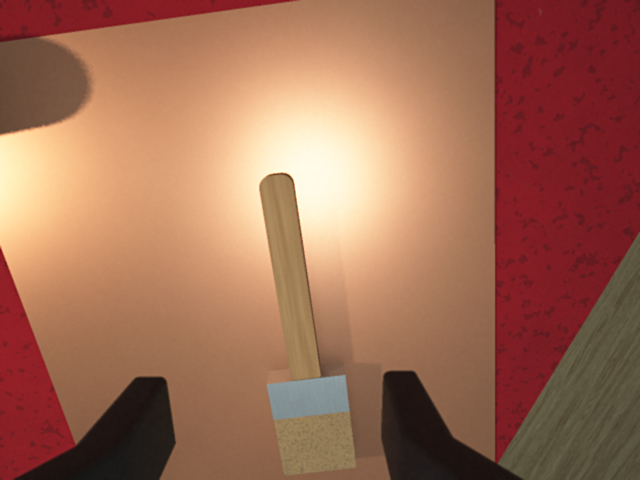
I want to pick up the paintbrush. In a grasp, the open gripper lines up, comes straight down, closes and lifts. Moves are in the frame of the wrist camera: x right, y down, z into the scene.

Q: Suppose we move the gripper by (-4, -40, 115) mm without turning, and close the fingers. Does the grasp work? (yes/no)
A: yes

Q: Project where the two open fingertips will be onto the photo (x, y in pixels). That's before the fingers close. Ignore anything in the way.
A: (246, 242) and (339, 240)

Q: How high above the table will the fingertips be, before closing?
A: 8 mm

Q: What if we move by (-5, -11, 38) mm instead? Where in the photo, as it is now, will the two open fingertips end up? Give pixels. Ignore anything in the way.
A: (200, 328) and (348, 324)

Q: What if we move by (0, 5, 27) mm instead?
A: (205, 388) and (367, 384)

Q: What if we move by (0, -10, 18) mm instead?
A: (196, 351) and (371, 347)

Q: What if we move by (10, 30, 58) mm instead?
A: (254, 420) and (382, 417)

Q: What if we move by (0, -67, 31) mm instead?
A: (209, 162) and (366, 160)

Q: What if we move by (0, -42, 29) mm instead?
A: (207, 238) and (366, 235)

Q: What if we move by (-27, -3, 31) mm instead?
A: (126, 360) and (283, 356)
